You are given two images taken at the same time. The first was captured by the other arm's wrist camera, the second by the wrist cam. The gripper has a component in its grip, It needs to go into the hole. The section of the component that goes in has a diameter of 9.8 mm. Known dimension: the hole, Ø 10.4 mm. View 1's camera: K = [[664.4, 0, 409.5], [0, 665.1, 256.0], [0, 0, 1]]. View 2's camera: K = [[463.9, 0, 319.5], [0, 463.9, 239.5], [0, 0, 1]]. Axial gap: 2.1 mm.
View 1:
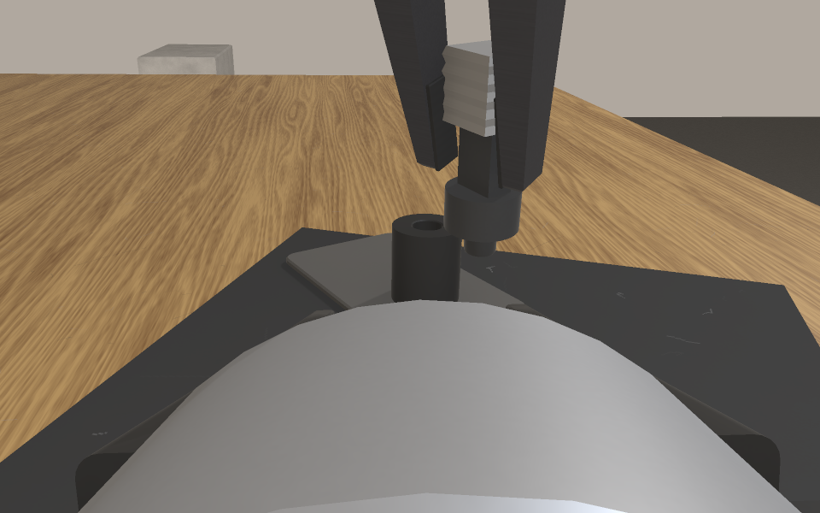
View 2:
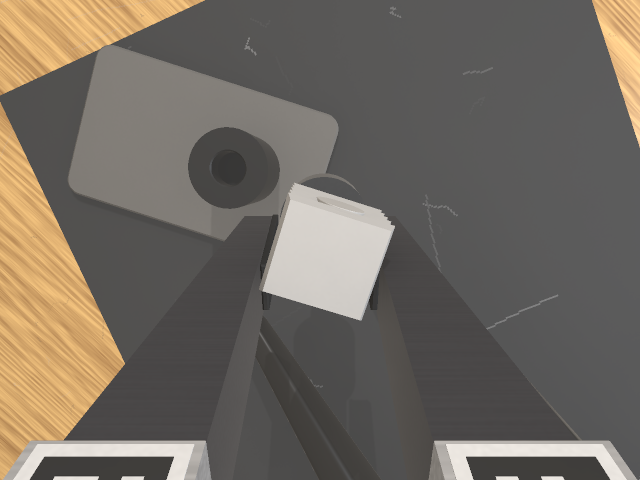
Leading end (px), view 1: [479, 249]
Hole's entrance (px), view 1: [427, 224]
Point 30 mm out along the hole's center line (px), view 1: [430, 138]
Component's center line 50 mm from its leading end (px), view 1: [489, 84]
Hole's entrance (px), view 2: [227, 168]
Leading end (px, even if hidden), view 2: [323, 209]
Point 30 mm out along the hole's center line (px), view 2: [197, 166]
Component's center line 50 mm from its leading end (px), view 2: [325, 248]
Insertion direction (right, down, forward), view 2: [0.04, -0.13, 0.99]
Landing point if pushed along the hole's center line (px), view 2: [323, 208]
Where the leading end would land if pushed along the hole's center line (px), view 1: [479, 256]
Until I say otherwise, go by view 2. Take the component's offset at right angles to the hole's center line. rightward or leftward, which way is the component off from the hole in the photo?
rightward
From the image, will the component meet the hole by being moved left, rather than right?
Yes
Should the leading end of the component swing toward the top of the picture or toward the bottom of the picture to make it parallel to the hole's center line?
Down
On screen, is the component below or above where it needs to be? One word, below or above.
below
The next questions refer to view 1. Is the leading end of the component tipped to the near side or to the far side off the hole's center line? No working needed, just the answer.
Far side
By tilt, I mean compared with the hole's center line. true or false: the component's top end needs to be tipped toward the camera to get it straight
false
